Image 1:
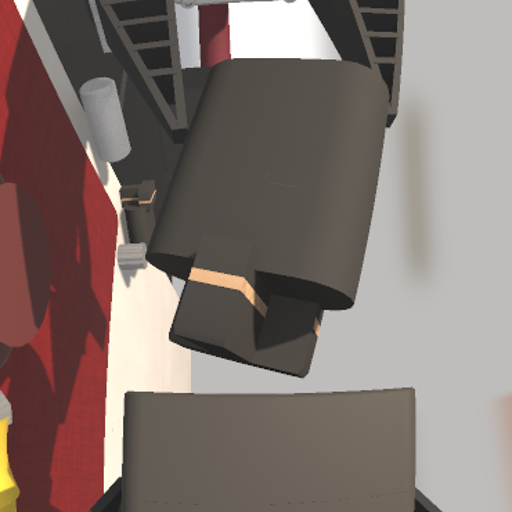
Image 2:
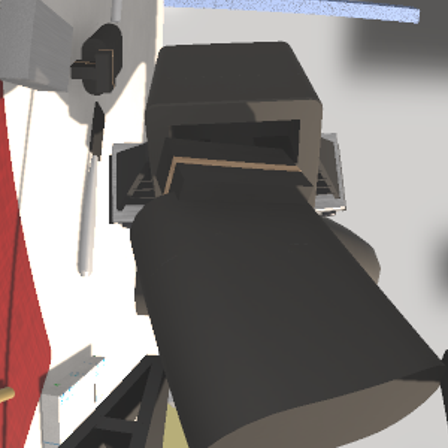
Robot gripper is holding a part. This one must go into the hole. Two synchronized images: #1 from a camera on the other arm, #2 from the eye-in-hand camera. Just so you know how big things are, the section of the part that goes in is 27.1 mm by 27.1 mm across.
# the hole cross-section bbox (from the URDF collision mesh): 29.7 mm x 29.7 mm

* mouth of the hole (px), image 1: [262, 394]
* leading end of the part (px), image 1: [223, 353]
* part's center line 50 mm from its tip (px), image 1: [287, 121]
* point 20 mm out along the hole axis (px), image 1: [261, 282]
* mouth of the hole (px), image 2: [235, 177]
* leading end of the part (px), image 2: [208, 193]
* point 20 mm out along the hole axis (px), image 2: [243, 232]
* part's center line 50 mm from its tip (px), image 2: [309, 377]
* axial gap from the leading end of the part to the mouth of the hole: 7.1 mm
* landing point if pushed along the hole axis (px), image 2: [207, 175]
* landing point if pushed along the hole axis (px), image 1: [223, 394]

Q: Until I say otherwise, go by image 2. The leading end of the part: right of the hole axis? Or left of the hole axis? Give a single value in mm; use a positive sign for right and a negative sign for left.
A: -6.6

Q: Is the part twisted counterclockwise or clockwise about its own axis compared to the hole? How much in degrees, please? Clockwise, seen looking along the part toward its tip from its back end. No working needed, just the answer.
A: clockwise, 18 degrees

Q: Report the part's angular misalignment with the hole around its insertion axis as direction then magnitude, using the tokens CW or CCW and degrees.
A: CW 18

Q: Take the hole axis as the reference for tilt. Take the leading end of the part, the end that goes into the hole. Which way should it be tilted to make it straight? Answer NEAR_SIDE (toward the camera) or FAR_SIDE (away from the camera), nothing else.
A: FAR_SIDE

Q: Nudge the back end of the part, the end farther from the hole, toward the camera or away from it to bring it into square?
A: Toward the camera

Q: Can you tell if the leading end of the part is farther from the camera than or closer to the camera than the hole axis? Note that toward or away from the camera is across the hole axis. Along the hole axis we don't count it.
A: closer

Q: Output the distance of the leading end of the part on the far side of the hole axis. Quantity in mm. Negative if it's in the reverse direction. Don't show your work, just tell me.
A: -1.3

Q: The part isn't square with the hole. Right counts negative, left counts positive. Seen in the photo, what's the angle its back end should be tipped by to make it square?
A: 16°

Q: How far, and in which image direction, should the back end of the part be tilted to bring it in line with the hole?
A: 16° to the left
